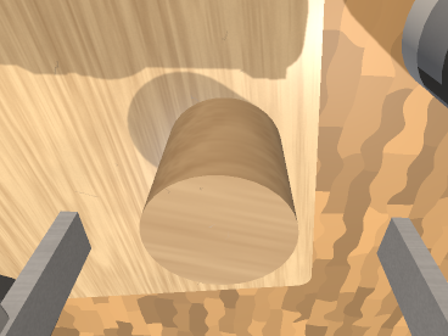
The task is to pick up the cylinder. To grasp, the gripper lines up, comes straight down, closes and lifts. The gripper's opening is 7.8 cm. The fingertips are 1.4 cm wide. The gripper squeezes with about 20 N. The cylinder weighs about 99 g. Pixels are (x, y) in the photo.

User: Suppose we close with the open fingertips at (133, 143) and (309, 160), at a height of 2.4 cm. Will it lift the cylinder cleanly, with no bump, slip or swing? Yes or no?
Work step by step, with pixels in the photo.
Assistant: Way in: clear.
The fingers overlap it by 3.7 cm from their tips.
Width at the pads: 5.6 cm
Once gripped, the pads press on it about 10° from head-on.
Weight: about 99 g
Center of mass: (222, 186), 1.4 cm horizontally from the middle of where it's gripped
The pads can hold that.
Answer: Yes
